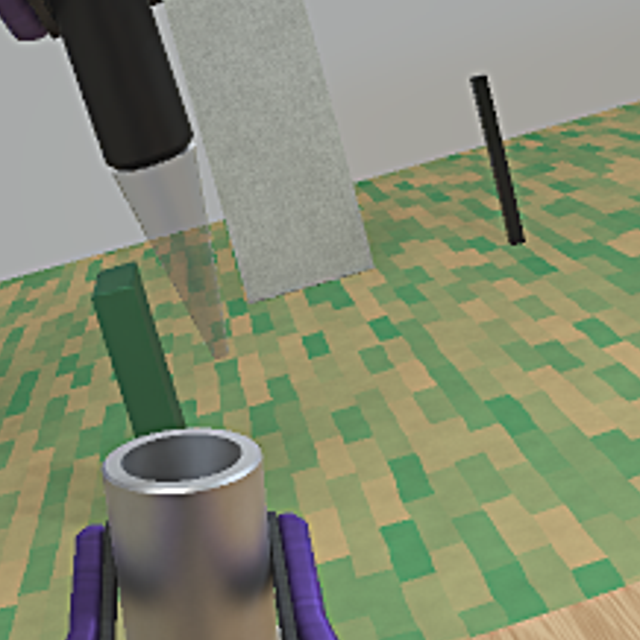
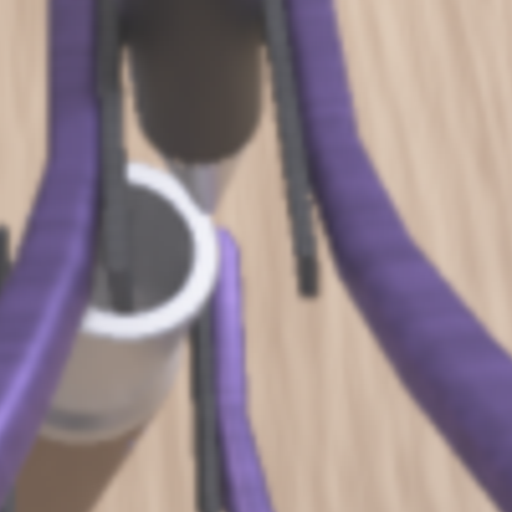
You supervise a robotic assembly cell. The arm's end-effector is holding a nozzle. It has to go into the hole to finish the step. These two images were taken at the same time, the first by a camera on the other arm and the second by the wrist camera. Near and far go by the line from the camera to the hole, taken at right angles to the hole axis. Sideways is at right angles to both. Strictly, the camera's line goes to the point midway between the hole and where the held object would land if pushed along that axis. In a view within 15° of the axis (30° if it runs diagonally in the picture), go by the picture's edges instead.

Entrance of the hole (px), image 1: (181, 456)
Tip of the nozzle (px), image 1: (221, 355)
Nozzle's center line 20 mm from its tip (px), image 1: (158, 174)
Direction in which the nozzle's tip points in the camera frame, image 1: [0.31, 0.93, 0.20]
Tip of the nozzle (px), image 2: (207, 206)
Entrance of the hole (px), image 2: (121, 247)
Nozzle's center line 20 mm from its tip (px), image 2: (199, 120)
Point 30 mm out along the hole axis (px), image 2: (185, 106)
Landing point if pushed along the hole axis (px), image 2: (182, 252)
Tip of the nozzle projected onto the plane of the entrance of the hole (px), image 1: (230, 454)
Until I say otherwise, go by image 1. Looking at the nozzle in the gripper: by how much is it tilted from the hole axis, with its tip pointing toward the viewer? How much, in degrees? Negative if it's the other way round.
-3
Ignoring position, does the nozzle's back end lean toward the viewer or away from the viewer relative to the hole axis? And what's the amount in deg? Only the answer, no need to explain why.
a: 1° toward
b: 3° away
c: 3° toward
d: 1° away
c
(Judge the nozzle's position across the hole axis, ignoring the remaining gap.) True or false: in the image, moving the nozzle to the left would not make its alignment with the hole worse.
True
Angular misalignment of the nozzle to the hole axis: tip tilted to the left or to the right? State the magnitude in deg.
13° right
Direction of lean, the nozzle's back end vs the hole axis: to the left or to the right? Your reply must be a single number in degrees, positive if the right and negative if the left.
-13
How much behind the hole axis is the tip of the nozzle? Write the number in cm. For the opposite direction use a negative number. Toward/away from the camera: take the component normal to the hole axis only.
-0.06
